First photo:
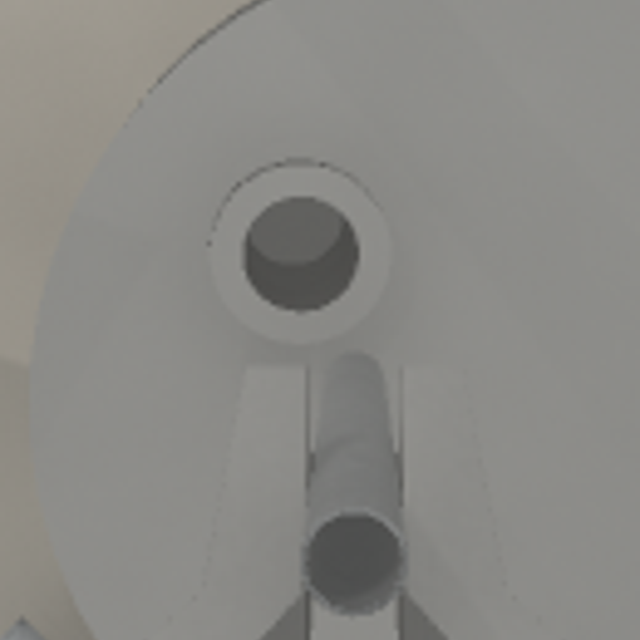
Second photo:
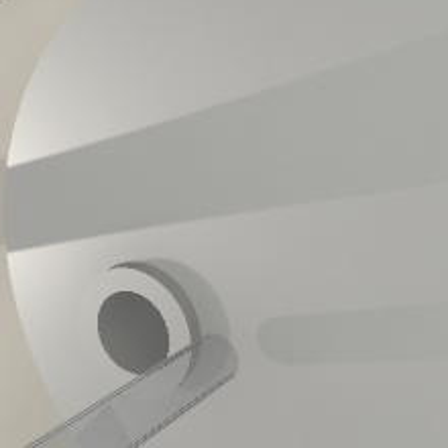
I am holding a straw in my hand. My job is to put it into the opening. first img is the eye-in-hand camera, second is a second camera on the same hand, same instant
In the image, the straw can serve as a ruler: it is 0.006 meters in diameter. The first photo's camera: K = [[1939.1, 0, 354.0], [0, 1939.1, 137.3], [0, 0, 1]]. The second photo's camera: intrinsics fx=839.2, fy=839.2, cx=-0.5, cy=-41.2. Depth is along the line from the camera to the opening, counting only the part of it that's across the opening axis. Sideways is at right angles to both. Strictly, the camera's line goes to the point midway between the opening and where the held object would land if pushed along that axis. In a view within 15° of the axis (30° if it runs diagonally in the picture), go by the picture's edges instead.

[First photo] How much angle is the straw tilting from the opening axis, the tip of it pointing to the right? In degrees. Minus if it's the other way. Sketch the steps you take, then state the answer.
Tip at [354, 382]
50 mm back along its center line: [354, 463]
If it were straight, that would be at [393, 531]
The difference has a component of 38.6 px to the left
At about 13.84 px/mm, that's 38.6 / 13.84 = 2.8 mm
Its tail end leans asin(2.8 / 50) = 3° that way, so its tip points to the right
Final answer: 3
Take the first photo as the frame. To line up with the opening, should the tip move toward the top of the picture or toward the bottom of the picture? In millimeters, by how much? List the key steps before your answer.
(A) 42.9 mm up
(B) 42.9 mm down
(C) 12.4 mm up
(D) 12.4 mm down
Tip at [354, 382], opening at [300, 254]
Gap along the axis ≈ 1.9 mm
Pushed straight in, it lands at [353, 377]
Its miss has a component of 123.9 px toward the bottom of the picture
Scale that way ≈ 10.03 px/mm
Offset = 123.9 / 10.03 = 12.4 mm
Final answer: C
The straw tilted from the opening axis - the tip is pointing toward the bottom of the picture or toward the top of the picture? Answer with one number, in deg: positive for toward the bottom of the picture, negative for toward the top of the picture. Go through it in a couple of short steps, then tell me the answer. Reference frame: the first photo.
Tip at [354, 382]
50 mm back along its center line: [354, 463]
If it were straight, that would be at [393, 531]
The difference has a component of 67.6 px toward the top of the picture
At about 13.58 px/mm, that's 67.6 / 13.58 = 5.0 mm
Its tail end leans asin(5.0 / 50) = 6° that way, so its tip points toward the bottom of the picture
Final answer: 6
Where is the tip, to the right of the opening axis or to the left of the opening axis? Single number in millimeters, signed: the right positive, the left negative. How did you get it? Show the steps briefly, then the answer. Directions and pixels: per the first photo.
Tip at [354, 382], opening at [300, 254]
Gap along the axis ≈ 1.9 mm
Pushed straight in, it lands at [353, 377]
Its miss has a component of 52.4 px to the right
Scale that way ≈ 10.15 px/mm
Offset = 52.4 / 10.15 = 5.2 mm
Final answer: 5.2
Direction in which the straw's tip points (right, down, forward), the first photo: [0.00, 0.01, 1.00]
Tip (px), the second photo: [217, 356]
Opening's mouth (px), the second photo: [132, 332]
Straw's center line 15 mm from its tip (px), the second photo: [155, 399]
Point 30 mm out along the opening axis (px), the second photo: [9, 416]
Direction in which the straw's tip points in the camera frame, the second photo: [0.68, 0.02, 0.73]
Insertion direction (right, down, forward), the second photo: [0.59, 0.04, 0.81]
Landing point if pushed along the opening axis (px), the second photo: [223, 351]
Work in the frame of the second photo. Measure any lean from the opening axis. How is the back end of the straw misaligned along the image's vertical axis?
Tilted up
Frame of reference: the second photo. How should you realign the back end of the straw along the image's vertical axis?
Tilt it down
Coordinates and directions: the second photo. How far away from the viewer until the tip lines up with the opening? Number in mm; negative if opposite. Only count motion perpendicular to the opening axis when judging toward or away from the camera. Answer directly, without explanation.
10.1
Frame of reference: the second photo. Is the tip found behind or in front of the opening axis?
In front
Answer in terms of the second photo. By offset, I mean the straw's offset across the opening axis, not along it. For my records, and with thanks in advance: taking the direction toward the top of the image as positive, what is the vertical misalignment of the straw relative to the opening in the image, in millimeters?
-8.8 mm
